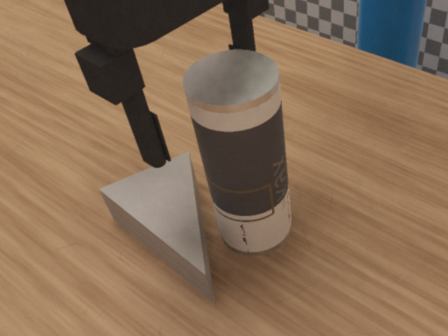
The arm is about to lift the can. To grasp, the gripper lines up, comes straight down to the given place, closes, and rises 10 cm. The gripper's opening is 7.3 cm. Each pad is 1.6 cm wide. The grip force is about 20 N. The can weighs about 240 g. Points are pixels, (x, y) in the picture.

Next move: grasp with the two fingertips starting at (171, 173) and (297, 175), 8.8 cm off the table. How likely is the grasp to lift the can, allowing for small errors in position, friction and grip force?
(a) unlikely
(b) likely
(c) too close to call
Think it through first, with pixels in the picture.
Way in: clear.
The fingers overlap it by 4.6 cm from their tips.
They only catch its edge, so the first finger pushes it aside.
Answer: a
